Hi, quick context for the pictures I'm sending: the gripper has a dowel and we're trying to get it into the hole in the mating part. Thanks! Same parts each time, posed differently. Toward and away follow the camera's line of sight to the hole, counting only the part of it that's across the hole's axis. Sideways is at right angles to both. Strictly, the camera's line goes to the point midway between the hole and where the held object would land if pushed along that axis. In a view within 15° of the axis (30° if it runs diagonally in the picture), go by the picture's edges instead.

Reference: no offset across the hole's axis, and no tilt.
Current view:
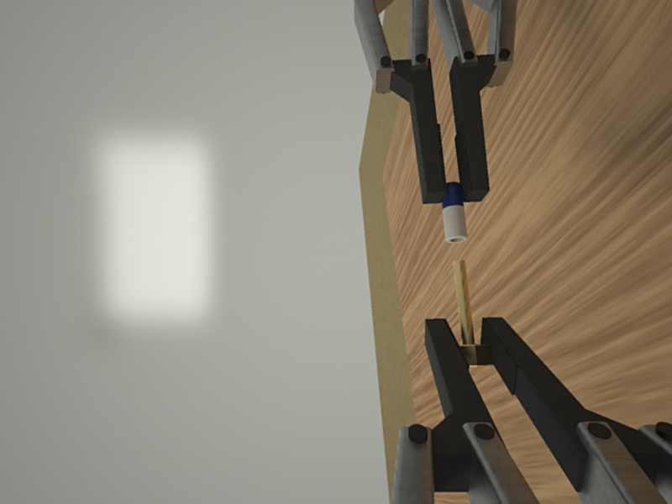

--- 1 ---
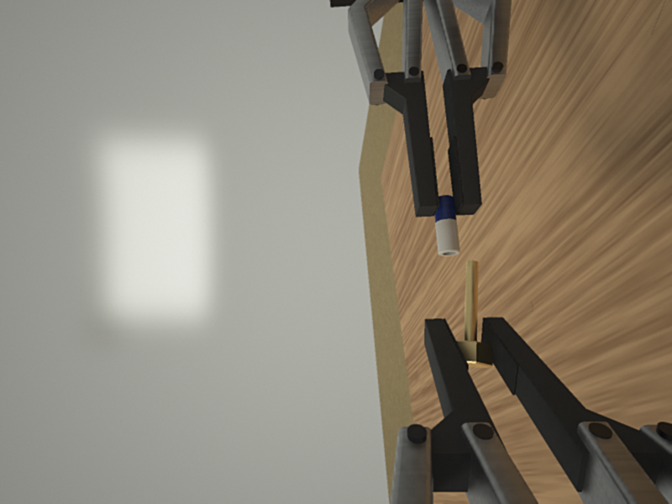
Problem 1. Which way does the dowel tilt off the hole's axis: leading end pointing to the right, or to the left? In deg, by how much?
8° right
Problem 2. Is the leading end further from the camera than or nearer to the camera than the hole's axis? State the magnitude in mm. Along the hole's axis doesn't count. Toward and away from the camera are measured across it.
3.0 mm further
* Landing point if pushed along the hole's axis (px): x=471, y=253
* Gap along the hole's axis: 3.8 mm

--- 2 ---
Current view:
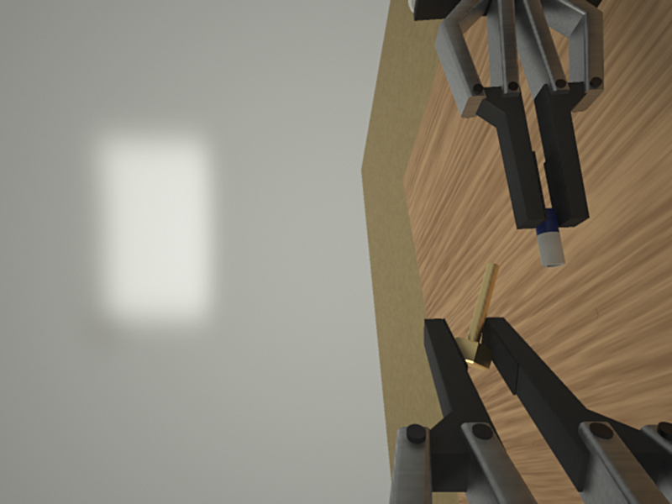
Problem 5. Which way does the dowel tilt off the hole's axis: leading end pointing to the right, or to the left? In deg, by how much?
19° right
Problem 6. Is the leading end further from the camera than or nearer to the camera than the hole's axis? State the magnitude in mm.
18.5 mm nearer
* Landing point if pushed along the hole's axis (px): x=492, y=262
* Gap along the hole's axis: 1.0 mm

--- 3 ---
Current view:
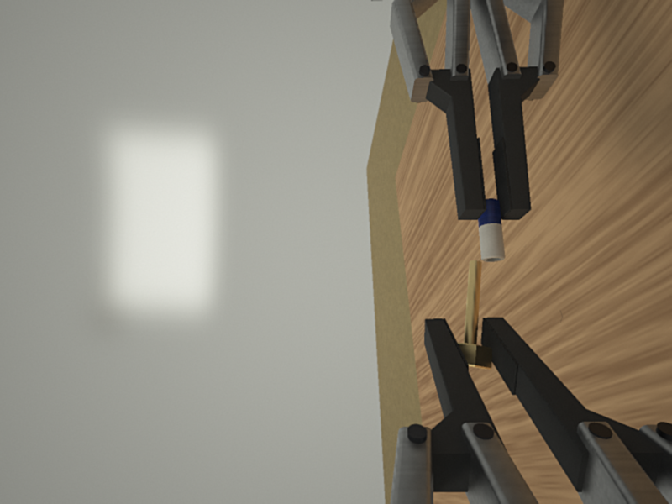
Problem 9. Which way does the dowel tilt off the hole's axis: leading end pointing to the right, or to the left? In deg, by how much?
8° right
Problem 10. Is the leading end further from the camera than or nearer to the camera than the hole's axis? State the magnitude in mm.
0.2 mm further
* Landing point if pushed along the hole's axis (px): x=475, y=260
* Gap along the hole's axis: 0.5 mm

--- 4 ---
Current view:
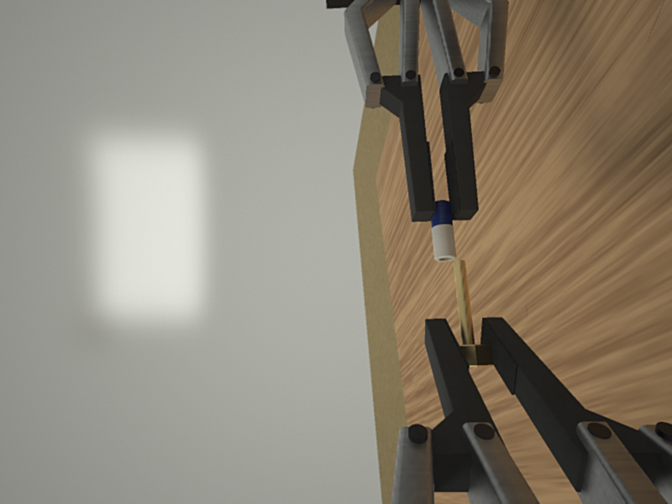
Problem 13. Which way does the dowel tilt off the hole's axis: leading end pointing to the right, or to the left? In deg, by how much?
0°
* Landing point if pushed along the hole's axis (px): x=458, y=258
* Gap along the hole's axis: 1.3 mm

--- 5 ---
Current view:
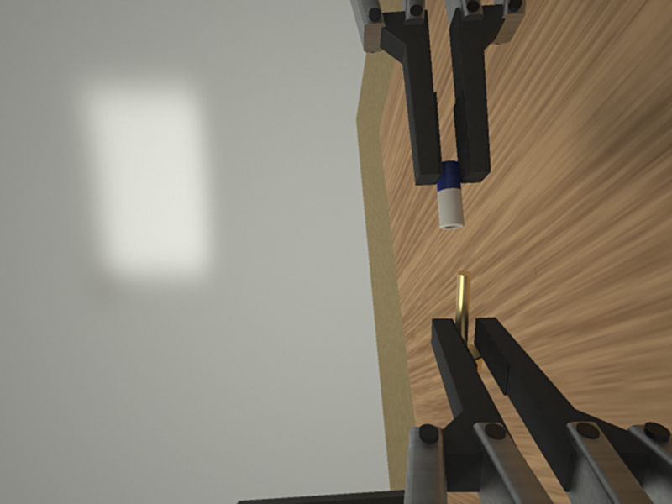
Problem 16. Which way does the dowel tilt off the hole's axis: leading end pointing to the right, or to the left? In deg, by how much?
6° right
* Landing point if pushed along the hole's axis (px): x=460, y=226
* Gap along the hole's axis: 16.9 mm

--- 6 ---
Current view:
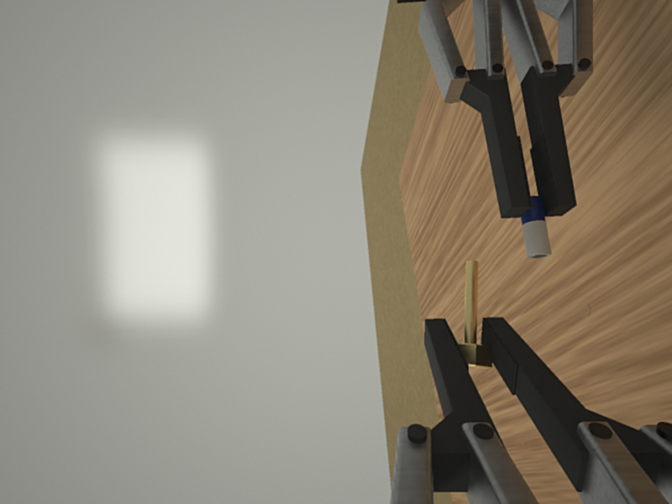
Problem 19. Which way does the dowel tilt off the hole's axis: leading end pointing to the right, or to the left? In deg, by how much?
8° right
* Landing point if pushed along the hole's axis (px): x=471, y=258
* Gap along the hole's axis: 1.2 mm

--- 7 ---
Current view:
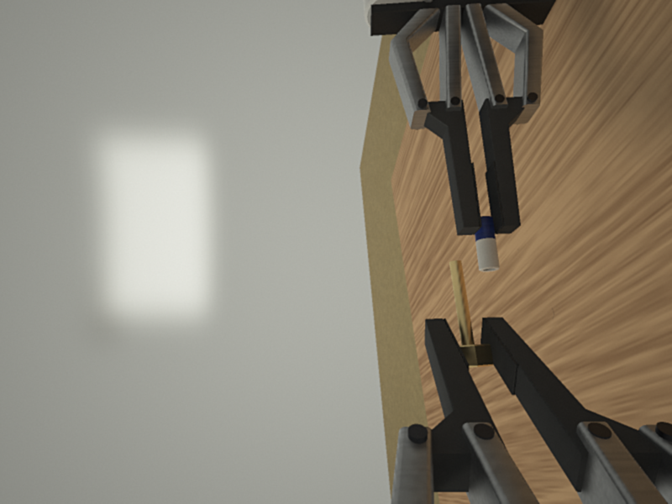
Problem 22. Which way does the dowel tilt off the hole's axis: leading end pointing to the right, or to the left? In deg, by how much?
2° left
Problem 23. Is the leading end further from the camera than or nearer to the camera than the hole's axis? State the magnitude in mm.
23.8 mm nearer
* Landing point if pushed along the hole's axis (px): x=455, y=260
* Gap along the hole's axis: 0.5 mm
